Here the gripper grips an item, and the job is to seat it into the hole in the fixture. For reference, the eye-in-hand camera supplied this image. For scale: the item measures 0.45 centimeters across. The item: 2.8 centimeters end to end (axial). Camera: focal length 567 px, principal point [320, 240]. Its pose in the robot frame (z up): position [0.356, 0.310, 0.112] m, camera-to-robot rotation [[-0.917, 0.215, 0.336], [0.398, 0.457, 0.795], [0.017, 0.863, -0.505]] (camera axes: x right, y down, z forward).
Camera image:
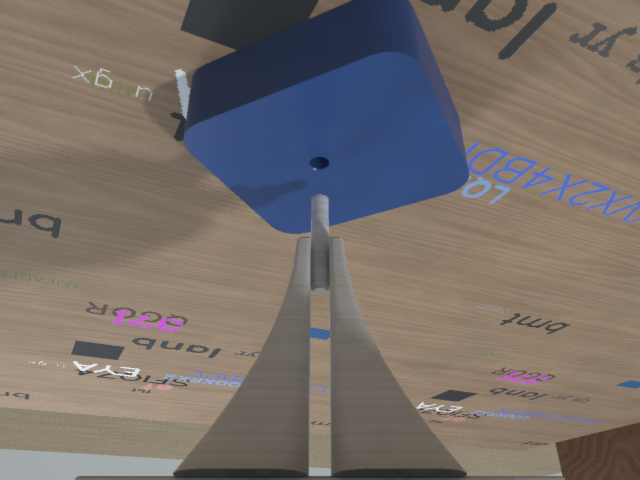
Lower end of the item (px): [320, 197]
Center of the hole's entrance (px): [319, 163]
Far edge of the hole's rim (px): [319, 169]
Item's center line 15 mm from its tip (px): [320, 245]
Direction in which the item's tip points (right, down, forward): [0.00, -0.84, 0.54]
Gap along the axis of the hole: 6.7 mm
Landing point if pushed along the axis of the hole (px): [319, 176]
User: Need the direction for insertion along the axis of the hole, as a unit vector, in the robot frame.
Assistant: [0.00, 0.00, -1.00]
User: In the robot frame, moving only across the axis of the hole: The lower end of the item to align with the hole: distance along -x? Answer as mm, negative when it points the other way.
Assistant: 2.2
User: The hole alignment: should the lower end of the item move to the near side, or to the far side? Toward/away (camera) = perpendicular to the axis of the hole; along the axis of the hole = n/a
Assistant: Near side
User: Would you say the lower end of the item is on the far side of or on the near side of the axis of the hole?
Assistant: Far side
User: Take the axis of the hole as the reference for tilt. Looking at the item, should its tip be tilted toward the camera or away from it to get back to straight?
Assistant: toward
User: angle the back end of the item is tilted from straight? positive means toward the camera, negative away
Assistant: +2.0°
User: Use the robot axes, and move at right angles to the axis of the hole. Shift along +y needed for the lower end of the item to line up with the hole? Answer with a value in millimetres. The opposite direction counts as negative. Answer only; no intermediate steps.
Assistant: -5.3
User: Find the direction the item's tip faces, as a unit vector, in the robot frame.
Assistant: [0.00, 0.04, -1.00]
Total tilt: 2.3 deg
